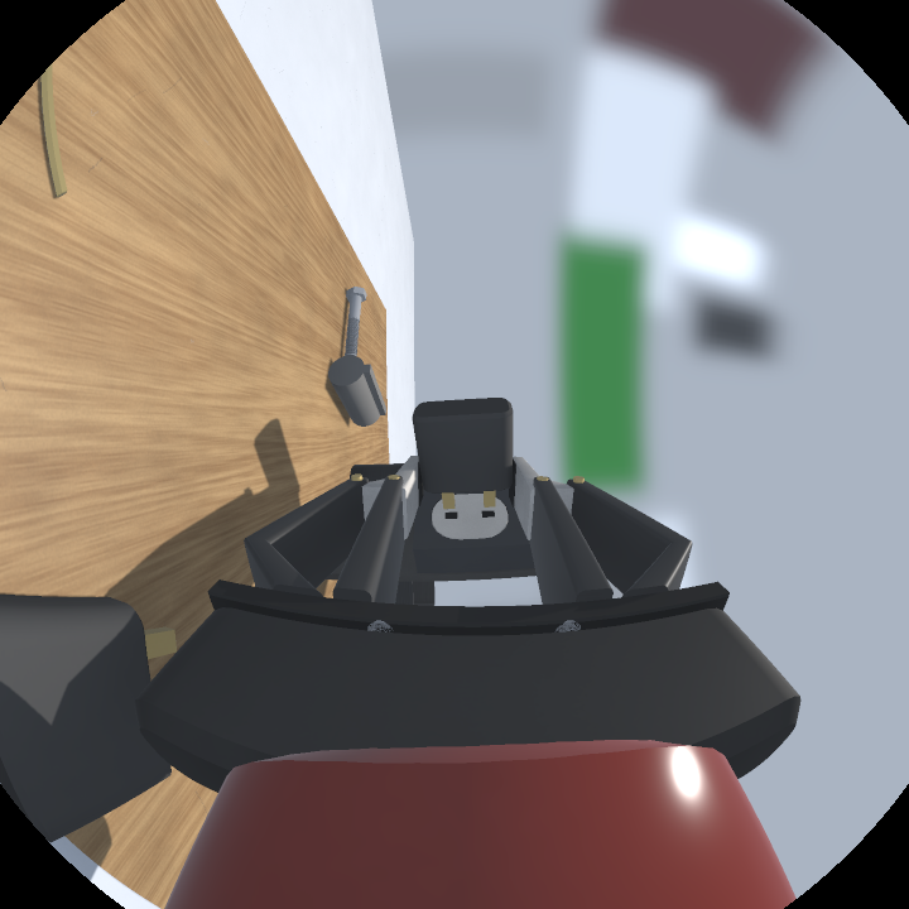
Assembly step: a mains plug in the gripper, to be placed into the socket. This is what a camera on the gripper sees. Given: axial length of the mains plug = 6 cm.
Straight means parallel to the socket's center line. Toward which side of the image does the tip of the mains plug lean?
Right

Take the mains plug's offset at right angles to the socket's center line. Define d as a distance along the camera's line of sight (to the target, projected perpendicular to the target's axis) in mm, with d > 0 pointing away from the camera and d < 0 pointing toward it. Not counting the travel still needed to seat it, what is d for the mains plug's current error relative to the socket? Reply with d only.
-7.0

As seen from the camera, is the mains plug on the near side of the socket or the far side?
near

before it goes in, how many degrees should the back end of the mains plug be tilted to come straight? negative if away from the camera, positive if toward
+5°
